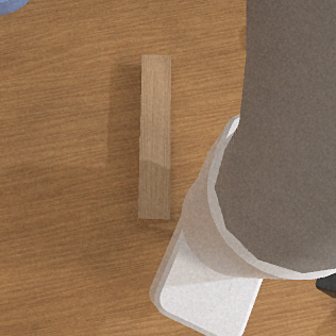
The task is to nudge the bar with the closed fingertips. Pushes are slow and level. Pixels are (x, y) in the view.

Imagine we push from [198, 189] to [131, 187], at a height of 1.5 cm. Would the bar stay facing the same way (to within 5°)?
No.
